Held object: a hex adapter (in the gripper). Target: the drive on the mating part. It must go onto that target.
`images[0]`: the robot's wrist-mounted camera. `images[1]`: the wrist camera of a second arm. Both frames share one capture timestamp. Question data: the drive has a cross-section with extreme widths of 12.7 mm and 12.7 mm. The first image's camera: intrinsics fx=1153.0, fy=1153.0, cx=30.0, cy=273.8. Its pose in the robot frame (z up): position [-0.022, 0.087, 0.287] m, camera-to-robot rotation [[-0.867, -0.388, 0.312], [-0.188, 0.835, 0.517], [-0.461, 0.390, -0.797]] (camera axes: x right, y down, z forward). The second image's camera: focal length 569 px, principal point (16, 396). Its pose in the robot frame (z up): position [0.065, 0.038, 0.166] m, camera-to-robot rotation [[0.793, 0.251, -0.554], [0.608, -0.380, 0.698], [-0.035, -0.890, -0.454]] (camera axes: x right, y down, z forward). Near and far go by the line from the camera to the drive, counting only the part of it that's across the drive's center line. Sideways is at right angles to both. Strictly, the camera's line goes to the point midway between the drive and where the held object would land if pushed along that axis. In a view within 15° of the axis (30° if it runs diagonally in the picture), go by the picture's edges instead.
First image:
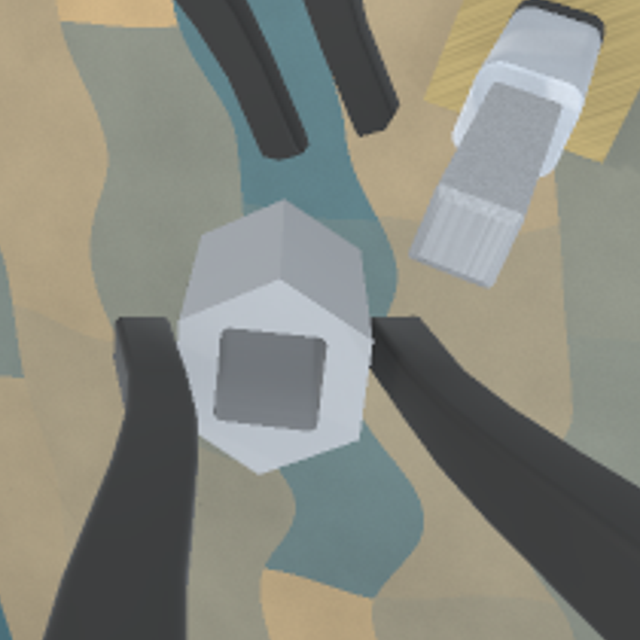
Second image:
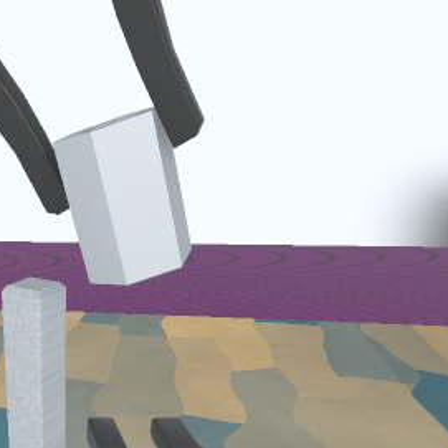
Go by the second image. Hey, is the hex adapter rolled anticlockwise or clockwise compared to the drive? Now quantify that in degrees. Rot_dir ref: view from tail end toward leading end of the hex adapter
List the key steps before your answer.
Across its leading end, its midline runs from (97, 274) to (187, 258)
Matched to the drive, that would run from (101, 271) to (184, 261)
So it's rolled about 13° anticlockwise
Answer: anticlockwise, 13 degrees
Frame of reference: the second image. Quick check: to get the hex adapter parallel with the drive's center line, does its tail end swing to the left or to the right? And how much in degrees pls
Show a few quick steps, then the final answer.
Leading end at (140, 266)
30 mm back along its center line: (113, 146)
If it were straight, that would be at (148, 139)
The difference has a component of 35.3 px to the left
At about 4.31 px/mm, that's 35.3 / 4.31 = 8.2 mm
Its tail end leans asin(8.2 / 30) = 16° that way, so its leading end points to the right
Answer: right, 16 degrees
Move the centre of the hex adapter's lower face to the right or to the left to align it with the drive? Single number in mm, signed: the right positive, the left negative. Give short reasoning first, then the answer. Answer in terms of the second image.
Leading end at (140, 266), drive at (33, 283)
Gap along the axis ≈ 3.7 mm
Pushed straight on, it lands at (139, 280)
Its miss has a component of 106.1 px to the right
Scale that way ≈ 3.84 px/mm
Offset = 106.1 / 3.84 = 27.6 mm
Answer: -27.6
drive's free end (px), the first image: (462, 240)
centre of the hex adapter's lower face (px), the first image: (275, 283)
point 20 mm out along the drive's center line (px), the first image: (437, 297)
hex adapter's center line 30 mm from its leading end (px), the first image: (270, 363)
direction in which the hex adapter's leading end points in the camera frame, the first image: [0.22, -0.34, 0.91]
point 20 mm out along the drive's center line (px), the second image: (32, 204)
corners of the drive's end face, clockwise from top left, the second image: (5, 285), (29, 276), (61, 281), (38, 291)
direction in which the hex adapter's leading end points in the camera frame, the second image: [0.31, 0.86, 0.41]
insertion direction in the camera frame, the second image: [0.04, 0.89, 0.45]
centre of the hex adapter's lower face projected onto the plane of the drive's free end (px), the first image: (282, 274)
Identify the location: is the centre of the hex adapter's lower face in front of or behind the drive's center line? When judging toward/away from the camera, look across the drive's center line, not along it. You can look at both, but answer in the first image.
behind
